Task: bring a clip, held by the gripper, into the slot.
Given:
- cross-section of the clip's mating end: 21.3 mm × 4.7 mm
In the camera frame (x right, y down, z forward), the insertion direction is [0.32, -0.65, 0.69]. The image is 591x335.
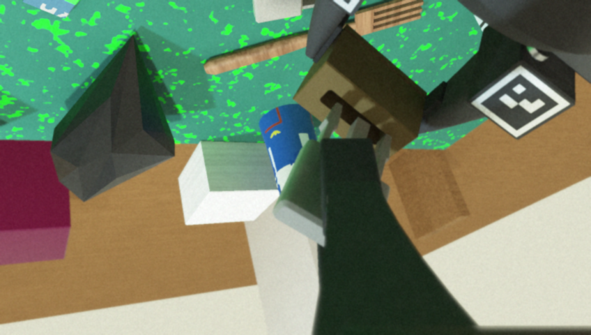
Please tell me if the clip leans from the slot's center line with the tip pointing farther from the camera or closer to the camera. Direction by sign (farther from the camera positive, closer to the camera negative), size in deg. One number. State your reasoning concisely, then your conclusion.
If it were straight, the clip would be seen about 38° from end-on
It's seen about 39° from end-on
Its tail end leans 39 - 38 = 1° farther from the camera, so its tip points closer to the camera
Answer: -1
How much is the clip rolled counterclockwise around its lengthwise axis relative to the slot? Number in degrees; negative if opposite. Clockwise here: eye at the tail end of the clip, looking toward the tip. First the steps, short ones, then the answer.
Across its tip, its midline runs from (332, 107) to (387, 142)
Matched to the slot, that would run from (335, 104) to (385, 144)
So it's rolled about 7° counterclockwise
Answer: 7
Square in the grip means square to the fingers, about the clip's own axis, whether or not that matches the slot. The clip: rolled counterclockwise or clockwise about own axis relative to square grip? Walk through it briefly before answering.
Across its tip, its midline runs from (332, 107) to (387, 142)
Square in the fingers, that would run from (328, 118) to (393, 131)
So it's rolled about 28° clockwise
Answer: clockwise
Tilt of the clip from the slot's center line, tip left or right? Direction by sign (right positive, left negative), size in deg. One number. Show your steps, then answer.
Tip at (360, 124)
30 mm back along its center line: (335, 198)
If it were straight, that would be at (333, 196)
The difference has a component of 2.1 px right
At about 4.11 px/mm, that's 2.1 / 4.11 = 0.5 mm
Its tail end leans asin(0.5 / 30) = 1° that way, so its tip points left
Answer: -1
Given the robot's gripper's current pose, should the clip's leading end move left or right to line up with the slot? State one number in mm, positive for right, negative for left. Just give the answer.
-2.5
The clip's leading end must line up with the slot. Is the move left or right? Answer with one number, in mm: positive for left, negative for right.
2.5
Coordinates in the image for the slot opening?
(353, 118)
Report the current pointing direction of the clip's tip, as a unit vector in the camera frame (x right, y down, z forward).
[0.30, -0.67, 0.68]
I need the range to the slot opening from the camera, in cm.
13.2 cm
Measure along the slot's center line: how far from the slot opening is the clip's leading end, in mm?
0.6 mm
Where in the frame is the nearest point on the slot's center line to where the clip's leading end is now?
(353, 119)
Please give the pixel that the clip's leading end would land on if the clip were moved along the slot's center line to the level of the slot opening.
(360, 123)
